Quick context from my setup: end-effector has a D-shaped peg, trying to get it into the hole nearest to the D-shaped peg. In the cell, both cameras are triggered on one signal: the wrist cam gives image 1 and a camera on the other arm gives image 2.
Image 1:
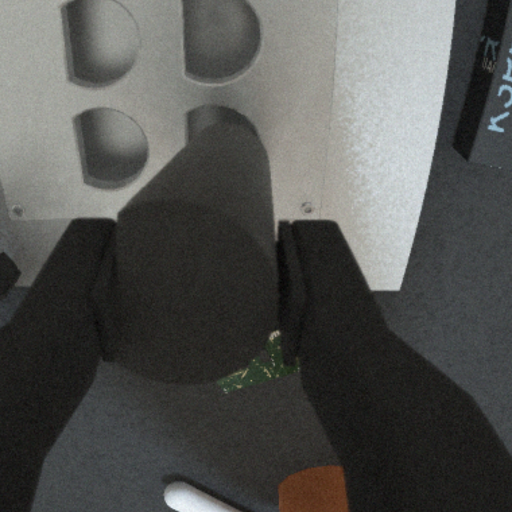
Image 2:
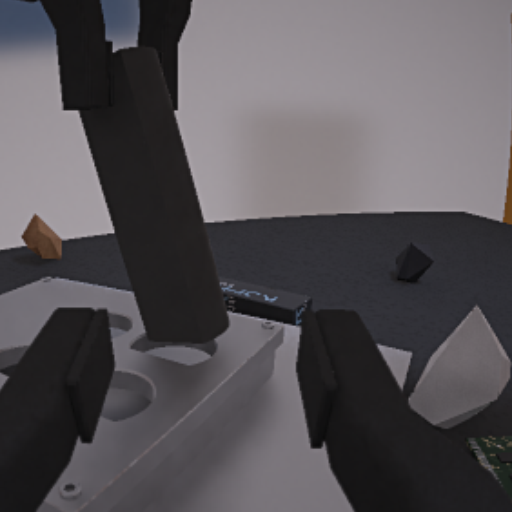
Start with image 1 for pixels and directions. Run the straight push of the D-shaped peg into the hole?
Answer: Not yet. Swing the D-shaped peg's back end 5° right and 14° away from the camera, pivoting on its tip. Twist it 4° counterclockwise, as seen from its back end. Move the D-shaped peg 3.7 mm left and 4.8 mm towards the camera. Then guide it straight in.
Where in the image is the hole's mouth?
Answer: [214, 149]
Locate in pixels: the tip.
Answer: [224, 167]
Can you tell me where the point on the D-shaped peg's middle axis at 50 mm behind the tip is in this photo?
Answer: [209, 207]
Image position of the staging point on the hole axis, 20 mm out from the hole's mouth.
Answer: [213, 173]
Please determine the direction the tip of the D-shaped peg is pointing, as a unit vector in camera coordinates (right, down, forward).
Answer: [0.17, -0.37, 0.91]
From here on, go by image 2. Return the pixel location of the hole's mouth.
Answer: [172, 345]
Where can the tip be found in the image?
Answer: [188, 331]
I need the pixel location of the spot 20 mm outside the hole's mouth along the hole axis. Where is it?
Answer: [171, 295]
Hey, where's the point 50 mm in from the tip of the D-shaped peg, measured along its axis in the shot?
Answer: [151, 201]
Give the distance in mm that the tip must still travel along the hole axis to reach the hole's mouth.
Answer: 5.5 mm
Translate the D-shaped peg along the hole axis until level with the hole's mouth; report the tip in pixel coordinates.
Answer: [188, 345]
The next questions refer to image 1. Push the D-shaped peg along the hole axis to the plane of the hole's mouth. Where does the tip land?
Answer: [224, 161]
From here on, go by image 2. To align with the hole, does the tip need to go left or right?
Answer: left
